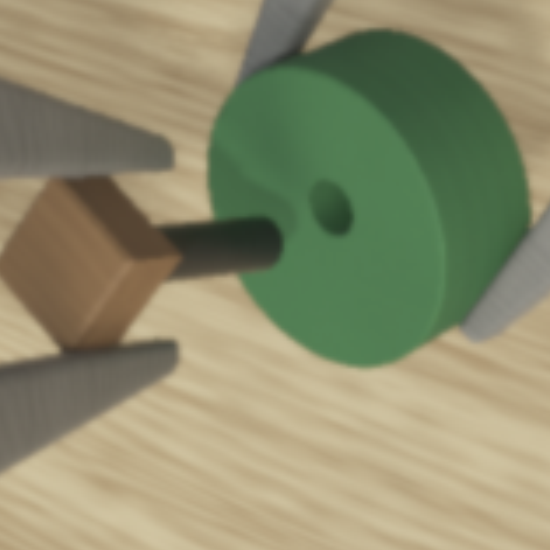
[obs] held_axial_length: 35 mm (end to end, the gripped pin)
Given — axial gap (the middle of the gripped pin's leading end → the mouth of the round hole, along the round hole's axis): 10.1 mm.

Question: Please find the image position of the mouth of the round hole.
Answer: x=329, y=208

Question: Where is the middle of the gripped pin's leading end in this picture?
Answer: x=260, y=243

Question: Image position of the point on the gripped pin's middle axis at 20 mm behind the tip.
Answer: x=152, y=254

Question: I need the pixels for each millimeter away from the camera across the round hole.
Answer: 5.8

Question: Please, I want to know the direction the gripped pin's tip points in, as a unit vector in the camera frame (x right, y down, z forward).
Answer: [0.57, -0.04, 0.82]

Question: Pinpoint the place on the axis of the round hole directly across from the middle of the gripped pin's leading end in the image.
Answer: x=268, y=239

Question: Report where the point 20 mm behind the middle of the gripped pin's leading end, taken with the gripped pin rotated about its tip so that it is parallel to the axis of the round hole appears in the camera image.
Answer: x=129, y=309

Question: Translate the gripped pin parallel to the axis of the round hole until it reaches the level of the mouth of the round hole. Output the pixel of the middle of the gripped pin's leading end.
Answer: x=321, y=212

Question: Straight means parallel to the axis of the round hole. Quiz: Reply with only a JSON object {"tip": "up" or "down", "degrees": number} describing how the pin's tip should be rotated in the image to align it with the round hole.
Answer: {"tip": "up", "degrees": 11}

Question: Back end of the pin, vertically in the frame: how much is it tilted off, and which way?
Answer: 11°, up

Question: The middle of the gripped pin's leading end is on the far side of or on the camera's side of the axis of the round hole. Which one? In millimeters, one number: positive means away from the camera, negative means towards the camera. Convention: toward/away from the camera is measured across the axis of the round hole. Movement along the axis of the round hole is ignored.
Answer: 1.6

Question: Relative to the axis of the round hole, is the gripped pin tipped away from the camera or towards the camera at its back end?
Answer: towards

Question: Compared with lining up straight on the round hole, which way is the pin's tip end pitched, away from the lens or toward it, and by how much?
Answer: Away from the lens, 18°

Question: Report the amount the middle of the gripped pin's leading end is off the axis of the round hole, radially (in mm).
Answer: 1.6
